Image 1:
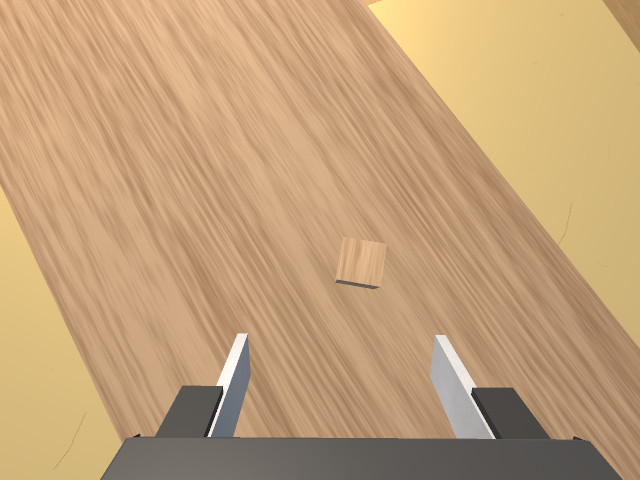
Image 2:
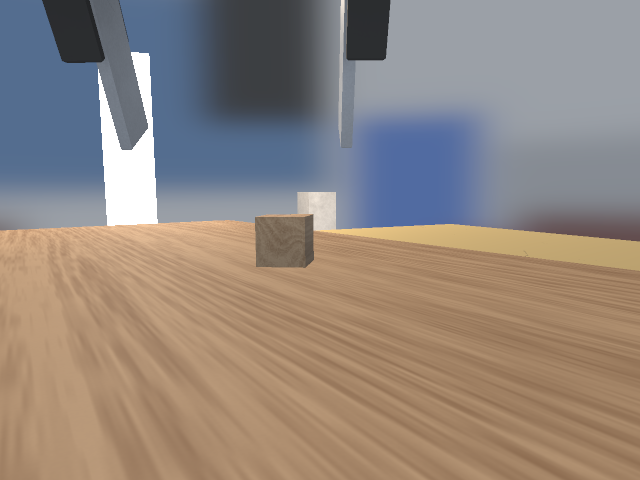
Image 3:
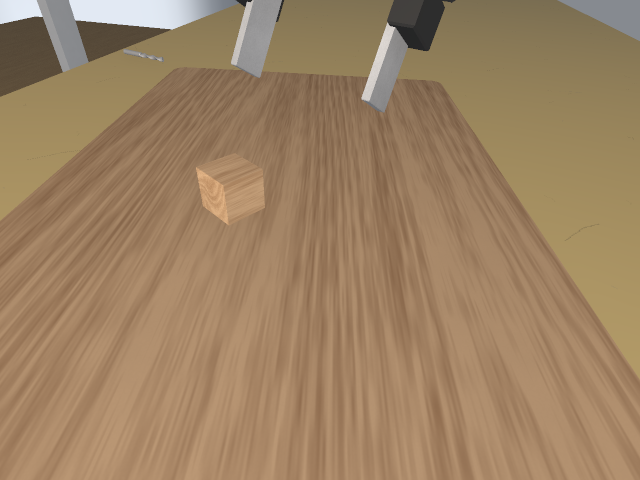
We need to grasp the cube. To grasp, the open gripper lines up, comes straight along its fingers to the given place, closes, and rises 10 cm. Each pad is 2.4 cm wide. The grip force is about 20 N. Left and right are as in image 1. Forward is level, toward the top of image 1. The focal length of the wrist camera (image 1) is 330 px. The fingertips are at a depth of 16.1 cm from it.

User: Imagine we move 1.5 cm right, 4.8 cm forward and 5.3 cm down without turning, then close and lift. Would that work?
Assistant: Yes

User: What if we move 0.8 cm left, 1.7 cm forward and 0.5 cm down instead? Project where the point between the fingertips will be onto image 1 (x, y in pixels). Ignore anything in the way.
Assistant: [324, 318]

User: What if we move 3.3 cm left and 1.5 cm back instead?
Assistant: [271, 387]
